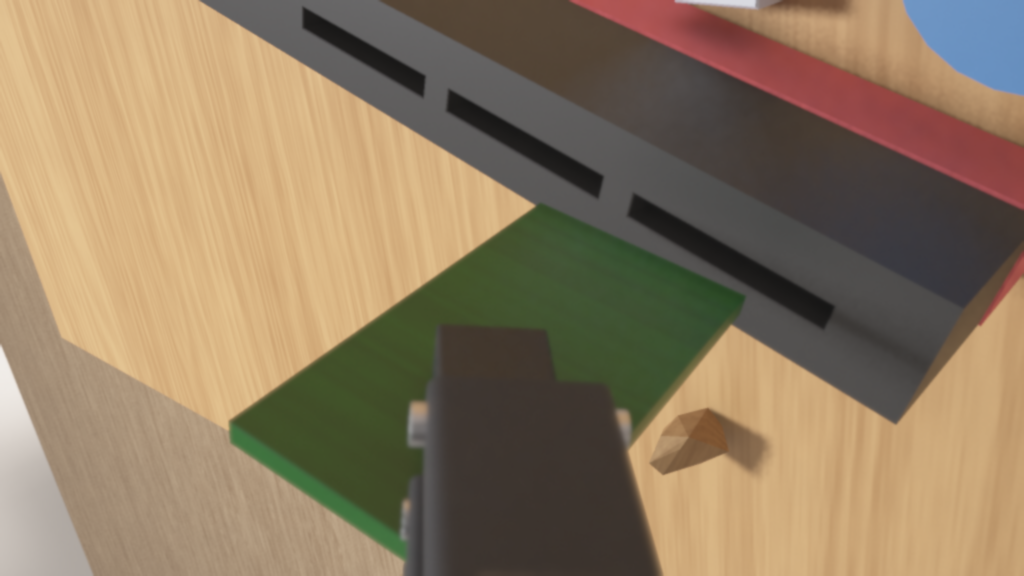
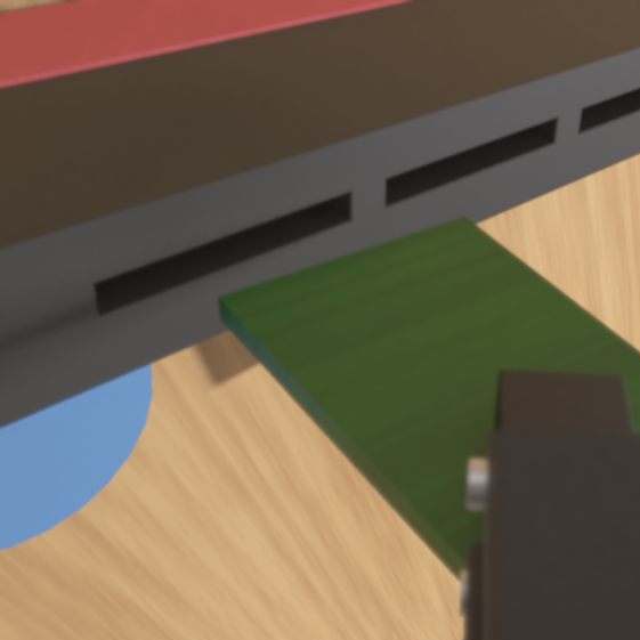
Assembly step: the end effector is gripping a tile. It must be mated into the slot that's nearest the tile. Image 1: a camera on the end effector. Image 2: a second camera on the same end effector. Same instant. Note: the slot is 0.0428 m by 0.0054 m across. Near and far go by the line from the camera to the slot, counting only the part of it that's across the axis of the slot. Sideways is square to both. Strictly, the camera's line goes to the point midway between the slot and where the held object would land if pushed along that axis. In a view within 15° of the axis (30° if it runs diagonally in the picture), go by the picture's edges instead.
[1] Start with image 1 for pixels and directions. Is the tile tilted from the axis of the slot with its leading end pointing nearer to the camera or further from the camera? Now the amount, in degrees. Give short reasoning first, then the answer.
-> If it were straight, the tile would be seen about 42° from end-on
It's seen about 38° from end-on
Its back end leans 42 - 38 = 4° nearer to the camera, so its leading end points further from the camera
=> Further, 4°

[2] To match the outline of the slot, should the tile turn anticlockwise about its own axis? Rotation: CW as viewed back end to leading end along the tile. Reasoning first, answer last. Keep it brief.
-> Across its leading end, its midline runs from [539, 211] to [743, 304]
Matched to the slot, that would run from [540, 208] to [742, 307]
So it's rolled about 2° anticlockwise
=> No

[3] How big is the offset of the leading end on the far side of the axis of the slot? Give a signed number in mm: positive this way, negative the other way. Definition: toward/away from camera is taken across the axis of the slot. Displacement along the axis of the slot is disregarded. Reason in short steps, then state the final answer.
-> Image 1: leading end at [636, 255], slot at [723, 258]
Image 2: leading end at [350, 263], slot at [236, 249]
Let g be the gap along the axis, d the offset away from image 1's camera, and s the offset downward in image 1
s ≈ -9.1 mm
In image 1 it looks 11.9 mm out along the axis: 0.61 g + 0.79 d + 0.03 s = 11.9
In image 2 it looks 14.0 mm out along the axis: 0.7 g - 0.21 d - 0.68 s = 14.0
Solving: g = 12.8 mm, d = 5.5 mm
=> 5.5

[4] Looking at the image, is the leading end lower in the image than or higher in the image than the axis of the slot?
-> Higher

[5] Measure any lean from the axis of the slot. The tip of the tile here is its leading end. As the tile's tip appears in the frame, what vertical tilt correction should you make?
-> Tip tilted down

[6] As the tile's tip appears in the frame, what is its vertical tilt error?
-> Tip tilted up
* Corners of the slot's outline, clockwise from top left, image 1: [633, 193], [834, 306], [823, 330], [627, 216]
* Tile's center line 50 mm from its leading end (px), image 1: [472, 403]
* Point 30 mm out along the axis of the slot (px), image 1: [627, 325]
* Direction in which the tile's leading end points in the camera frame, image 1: [0.55, -0.44, 0.71]
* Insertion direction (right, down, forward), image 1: [0.66, -0.39, 0.64]
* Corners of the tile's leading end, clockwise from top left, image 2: [216, 295], [464, 215], [462, 236], [219, 318]
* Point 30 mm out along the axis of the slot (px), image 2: [371, 345]
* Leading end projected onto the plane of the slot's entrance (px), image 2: [296, 227]
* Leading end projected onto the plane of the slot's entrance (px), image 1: [675, 231]
